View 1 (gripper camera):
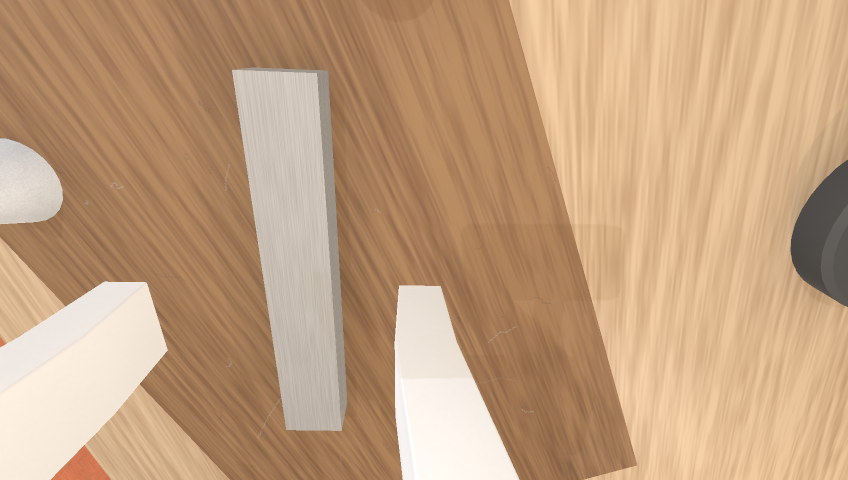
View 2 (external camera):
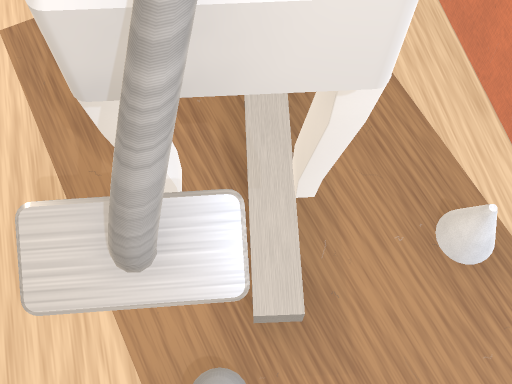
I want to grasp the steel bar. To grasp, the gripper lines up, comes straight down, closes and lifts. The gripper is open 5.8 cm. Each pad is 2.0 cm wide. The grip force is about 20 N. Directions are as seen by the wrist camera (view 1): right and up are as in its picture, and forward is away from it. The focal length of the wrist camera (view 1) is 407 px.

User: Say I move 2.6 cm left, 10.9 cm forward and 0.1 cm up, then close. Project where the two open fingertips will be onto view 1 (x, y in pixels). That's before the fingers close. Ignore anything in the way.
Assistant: (245, 275) and (360, 276)

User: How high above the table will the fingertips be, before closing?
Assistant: 0.7 cm

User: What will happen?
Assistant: It's held firmly, and lifts cleanly.

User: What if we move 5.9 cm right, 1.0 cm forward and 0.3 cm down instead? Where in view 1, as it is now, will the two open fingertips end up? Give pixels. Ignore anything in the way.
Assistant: (403, 320) and (619, 322)

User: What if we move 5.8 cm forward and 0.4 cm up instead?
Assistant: (256, 277) and (408, 279)

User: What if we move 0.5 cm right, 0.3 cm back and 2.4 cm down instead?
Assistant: (169, 423) and (418, 424)

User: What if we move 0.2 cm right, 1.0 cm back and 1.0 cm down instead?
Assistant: (138, 373) and (406, 375)

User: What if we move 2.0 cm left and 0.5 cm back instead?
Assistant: (55, 320) and (310, 323)

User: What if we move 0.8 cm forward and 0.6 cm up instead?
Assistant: (176, 289) and (400, 291)
